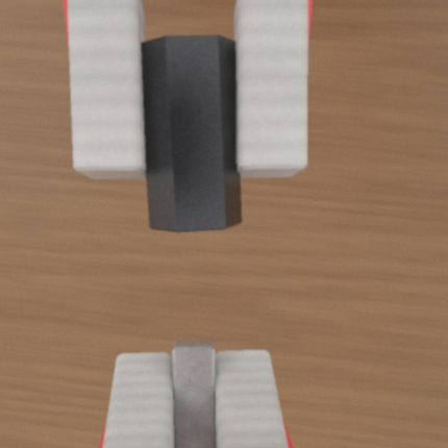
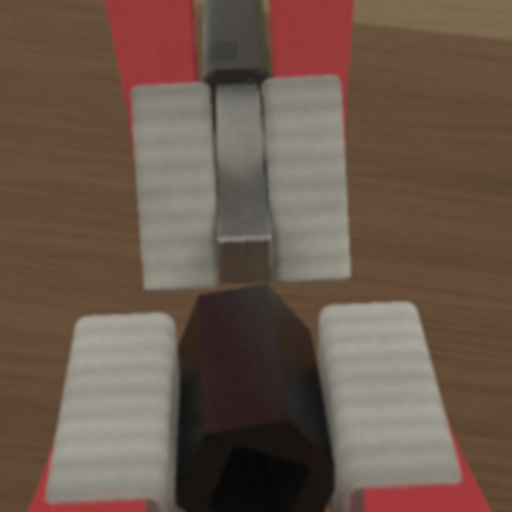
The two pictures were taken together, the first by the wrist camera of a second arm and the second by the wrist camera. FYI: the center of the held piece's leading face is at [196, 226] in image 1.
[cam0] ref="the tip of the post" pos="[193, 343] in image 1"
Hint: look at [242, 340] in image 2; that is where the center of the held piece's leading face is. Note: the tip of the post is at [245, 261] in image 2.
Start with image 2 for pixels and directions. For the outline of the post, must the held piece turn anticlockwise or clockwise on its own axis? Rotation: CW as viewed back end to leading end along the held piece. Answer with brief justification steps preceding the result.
Across its leading end, its midline runs from [186, 323] to [297, 357]
Matched to the post, that would run from [183, 344] to [301, 336]
So it's rolled about 23° clockwise
Answer: anticlockwise
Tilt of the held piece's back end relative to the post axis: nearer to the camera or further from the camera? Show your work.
If it were straight, the held piece would be seen about 35° from end-on
It's seen about 28° from end-on
Its back end leans 35 - 28 = 7° nearer to the camera, so its leading end points further from the camera
Answer: nearer
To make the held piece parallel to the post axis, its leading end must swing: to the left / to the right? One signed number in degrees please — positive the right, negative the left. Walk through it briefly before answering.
Leading end at [242, 340]
20 mm back along its center line: [254, 450]
If it were straight, that would be at [247, 474]
The difference has a component of 8.0 px to the right
At about 11.68 px/mm, that's 8.0 / 11.68 = 0.7 mm
Its back end leans asin(0.7 / 20) = 2° that way, so its leading end points to the left
Answer: +2
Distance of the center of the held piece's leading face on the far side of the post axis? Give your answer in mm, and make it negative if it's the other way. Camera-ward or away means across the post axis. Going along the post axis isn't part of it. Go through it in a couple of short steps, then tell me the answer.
Image 2: leading end at [242, 340], post at [245, 261]
Image 1: leading end at [196, 226], post at [193, 343]
Let g be the gap along the axis, d the offset away from image 2's camera, and s the offset to the right in image 2
s ≈ -0.7 mm
In image 2 it looks 7.9 mm out along the axis: 0.52 g + 0.85 d = 7.9
In image 1 it looks 17.2 mm out along the axis: 0.99 g + 0.17 d = 17.2
Solving: g = 17.6 mm, d = -1.5 mm
Answer: -1.5
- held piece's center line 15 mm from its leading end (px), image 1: [190, 121]
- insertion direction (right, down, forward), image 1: [0.01, 0.99, 0.12]
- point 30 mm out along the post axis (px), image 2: [253, 430]
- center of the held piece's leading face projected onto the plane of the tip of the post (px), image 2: [239, 250]
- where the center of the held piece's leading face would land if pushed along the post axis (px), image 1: [198, 345]
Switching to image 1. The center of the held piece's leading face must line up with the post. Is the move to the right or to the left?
left
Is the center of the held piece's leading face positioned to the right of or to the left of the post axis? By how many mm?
0.7 mm right
